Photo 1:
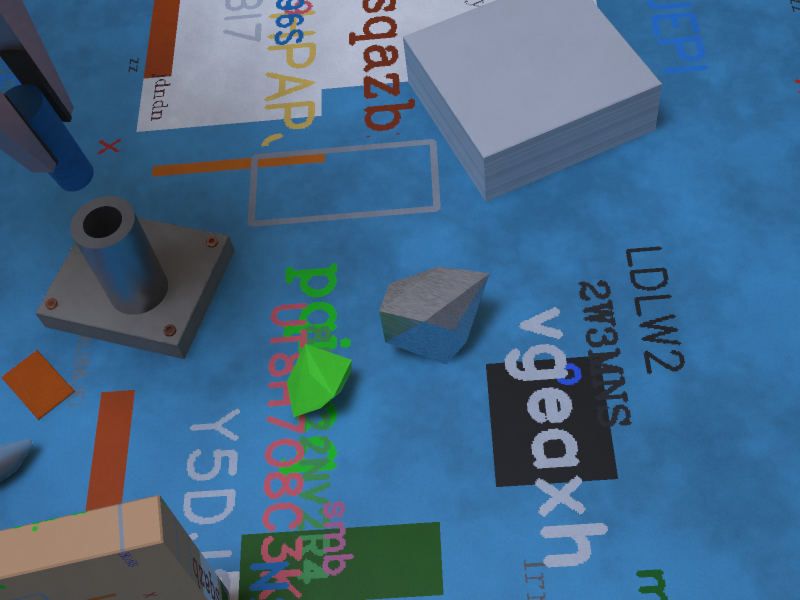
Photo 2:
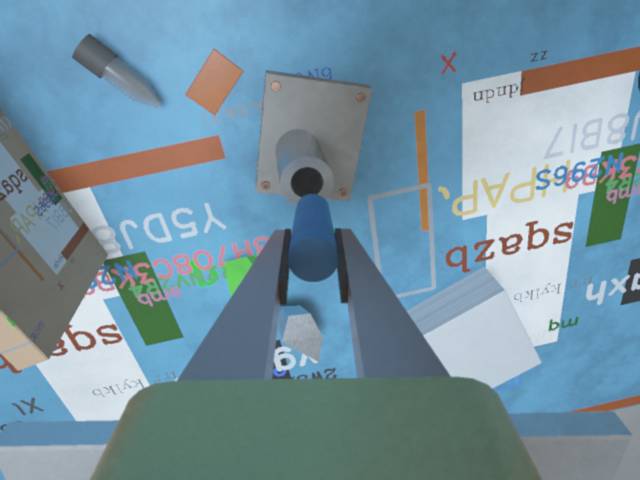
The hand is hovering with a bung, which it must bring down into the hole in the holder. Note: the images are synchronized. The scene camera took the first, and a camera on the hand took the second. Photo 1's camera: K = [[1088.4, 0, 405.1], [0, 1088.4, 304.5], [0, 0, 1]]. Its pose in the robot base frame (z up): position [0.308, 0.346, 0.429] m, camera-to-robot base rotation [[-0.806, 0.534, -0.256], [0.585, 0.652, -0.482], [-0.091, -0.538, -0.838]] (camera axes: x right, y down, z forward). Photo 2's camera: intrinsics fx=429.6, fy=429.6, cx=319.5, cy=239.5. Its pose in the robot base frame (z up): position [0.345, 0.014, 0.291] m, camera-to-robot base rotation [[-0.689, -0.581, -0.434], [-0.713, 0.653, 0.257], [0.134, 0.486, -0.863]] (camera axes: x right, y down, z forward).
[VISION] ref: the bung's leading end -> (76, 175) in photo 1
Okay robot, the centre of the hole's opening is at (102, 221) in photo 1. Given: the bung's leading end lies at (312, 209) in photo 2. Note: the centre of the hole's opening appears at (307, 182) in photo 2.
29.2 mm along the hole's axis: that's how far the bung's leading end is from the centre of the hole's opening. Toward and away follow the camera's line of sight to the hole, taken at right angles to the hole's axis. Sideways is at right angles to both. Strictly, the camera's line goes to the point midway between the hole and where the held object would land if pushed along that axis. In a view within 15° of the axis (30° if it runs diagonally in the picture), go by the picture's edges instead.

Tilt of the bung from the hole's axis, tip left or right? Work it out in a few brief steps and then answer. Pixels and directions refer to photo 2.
Tip at (312, 209)
30 mm back along its center line: (313, 242)
If it were straight, that would be at (322, 246)
The difference has a component of 8.4 px left
At about 2.87 px/mm, that's 8.4 / 2.87 = 2.9 mm
Its rear end leans asin(2.9 / 30) = 6° that way, so its tip points right
Answer: right
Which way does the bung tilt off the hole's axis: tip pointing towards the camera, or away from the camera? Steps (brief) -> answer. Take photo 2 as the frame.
If it were straight, the bung would be seen about 26° from end-on
It's seen about 22° from end-on
Its rear end leans 26 - 22 = 4° towards the camera, so its tip points away from the camera
Answer: away
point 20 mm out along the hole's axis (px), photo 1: (85, 189)
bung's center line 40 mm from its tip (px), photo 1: (24, 110)
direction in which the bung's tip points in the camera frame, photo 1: [0.16, 0.44, 0.88]
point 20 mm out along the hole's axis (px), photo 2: (312, 200)
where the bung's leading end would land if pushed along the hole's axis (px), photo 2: (305, 183)
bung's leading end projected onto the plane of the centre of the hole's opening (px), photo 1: (101, 223)
